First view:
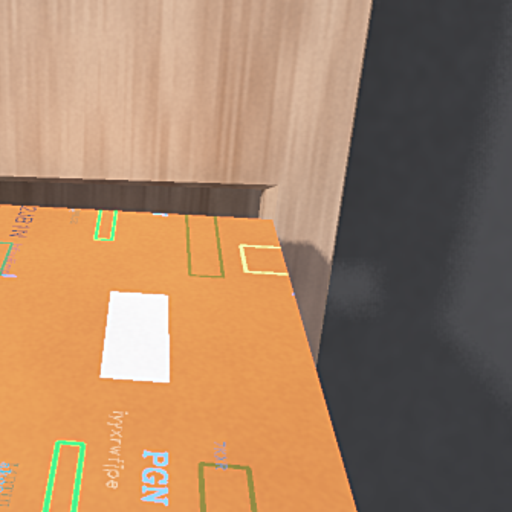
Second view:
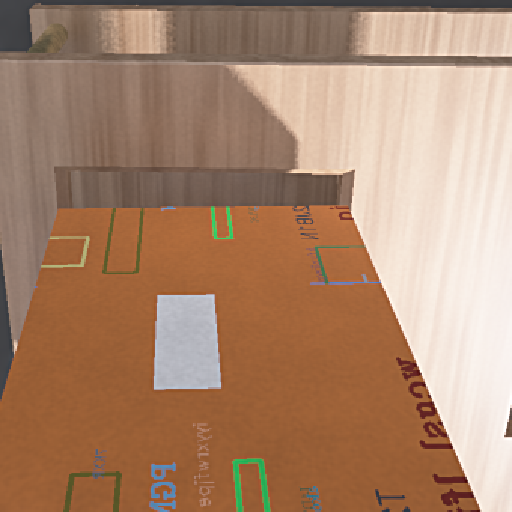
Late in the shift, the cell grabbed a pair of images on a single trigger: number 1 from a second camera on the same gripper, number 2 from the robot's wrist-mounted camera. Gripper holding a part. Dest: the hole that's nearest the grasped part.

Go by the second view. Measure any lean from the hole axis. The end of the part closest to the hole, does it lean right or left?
It leans left.
